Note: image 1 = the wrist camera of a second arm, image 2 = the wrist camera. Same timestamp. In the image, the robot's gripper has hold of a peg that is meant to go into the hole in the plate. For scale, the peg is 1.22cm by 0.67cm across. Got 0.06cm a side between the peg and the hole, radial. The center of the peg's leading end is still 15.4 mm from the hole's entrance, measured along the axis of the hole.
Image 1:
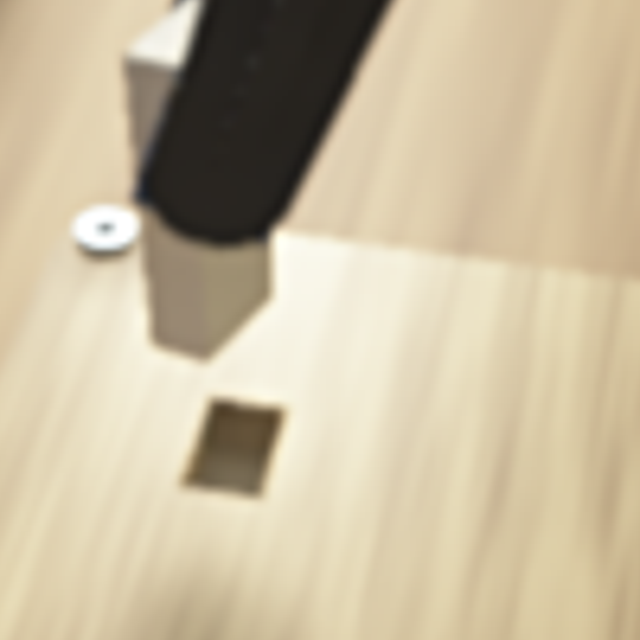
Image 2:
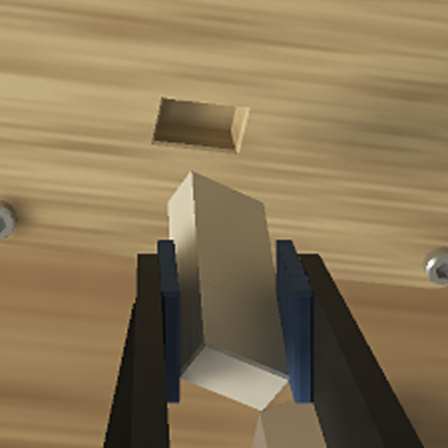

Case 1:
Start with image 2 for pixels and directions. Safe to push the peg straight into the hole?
Not yet. Tilt the peg's rear end 4.9° to the right and 4.1° nearer to the camera, pivoting on its tip. Turn it 18.9° anticlockwise, as seen from its rear end. Shift the peg 3 mm nearer to the camera. Then guide it straight in.
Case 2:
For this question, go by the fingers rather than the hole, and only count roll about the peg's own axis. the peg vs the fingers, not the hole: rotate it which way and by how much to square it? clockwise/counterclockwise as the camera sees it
counterclockwise, 29.3°
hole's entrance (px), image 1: (235, 446)
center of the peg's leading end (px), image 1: (213, 325)
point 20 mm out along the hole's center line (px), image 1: (242, 285)
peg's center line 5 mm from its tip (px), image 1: (210, 280)
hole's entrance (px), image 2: (200, 126)
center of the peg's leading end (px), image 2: (215, 200)
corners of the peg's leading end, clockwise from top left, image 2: (191, 168), (263, 201), (239, 231), (168, 200)
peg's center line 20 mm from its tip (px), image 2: (227, 311)
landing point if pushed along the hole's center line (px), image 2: (201, 139)
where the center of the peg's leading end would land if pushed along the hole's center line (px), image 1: (209, 447)
